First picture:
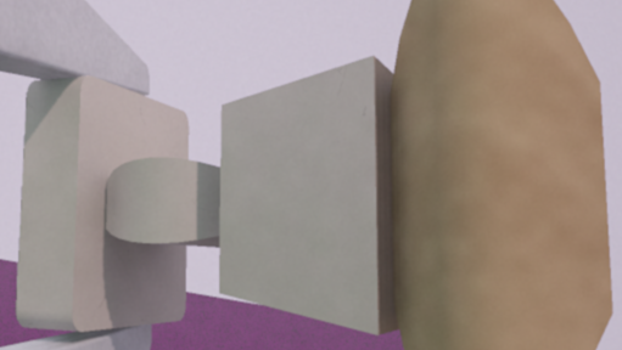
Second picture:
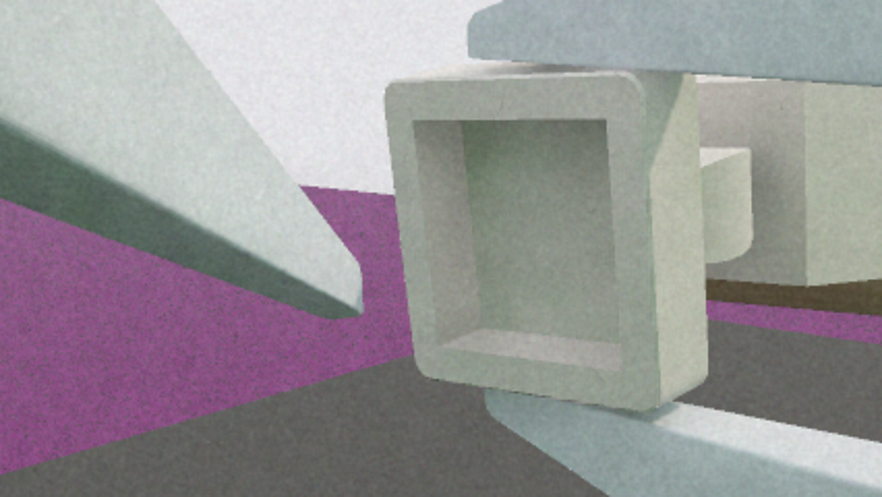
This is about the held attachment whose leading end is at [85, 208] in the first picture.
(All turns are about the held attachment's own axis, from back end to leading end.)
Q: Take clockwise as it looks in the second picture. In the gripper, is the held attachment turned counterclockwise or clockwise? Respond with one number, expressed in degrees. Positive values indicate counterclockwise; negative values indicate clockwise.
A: 4.0

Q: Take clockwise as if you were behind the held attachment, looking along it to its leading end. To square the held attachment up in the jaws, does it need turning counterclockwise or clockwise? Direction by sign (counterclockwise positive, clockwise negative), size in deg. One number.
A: 4.0
